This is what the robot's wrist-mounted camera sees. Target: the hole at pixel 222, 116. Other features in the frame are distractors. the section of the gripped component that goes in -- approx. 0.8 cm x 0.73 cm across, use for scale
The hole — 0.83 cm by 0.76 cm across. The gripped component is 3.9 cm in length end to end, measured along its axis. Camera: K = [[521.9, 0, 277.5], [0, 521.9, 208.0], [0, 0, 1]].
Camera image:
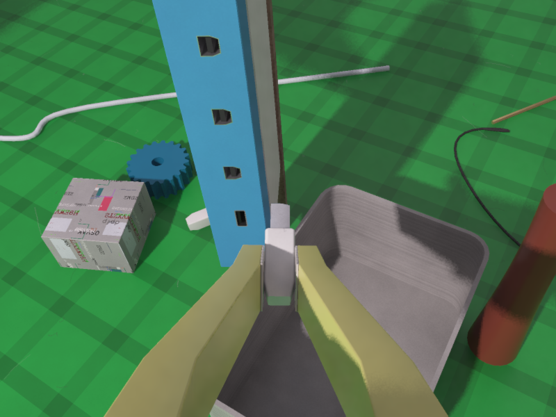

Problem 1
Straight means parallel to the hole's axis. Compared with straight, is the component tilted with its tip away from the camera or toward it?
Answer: It's tilted with its tip toward the camera.
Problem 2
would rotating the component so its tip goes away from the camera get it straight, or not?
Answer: yes
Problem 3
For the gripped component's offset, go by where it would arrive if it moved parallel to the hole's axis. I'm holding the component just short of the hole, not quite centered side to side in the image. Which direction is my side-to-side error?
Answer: Rightward.
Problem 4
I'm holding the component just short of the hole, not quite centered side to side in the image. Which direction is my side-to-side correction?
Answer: Leftward.
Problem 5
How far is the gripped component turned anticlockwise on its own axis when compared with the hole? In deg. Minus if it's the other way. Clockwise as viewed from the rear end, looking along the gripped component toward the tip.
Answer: -4
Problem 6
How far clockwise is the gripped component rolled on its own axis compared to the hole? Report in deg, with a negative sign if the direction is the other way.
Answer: 4
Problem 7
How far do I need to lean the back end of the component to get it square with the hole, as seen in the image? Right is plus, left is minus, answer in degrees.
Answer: -3°
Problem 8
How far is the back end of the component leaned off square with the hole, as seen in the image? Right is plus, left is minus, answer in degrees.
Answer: 3°
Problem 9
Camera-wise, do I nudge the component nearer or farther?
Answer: nearer
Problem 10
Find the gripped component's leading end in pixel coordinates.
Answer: (280, 209)
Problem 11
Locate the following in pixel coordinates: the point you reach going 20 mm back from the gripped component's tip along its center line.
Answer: (279, 253)
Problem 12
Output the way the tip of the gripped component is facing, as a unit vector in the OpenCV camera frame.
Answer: [0.01, -0.82, 0.57]
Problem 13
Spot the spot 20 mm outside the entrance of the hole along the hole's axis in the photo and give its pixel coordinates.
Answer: (215, 149)
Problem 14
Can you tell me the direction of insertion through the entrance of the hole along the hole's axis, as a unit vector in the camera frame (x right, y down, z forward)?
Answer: [0.06, -0.76, 0.65]
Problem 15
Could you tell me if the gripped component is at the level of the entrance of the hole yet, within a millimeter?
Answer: No
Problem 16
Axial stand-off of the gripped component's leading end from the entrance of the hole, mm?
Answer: 40.4 mm
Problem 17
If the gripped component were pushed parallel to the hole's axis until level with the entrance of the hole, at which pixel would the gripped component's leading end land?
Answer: (285, 139)
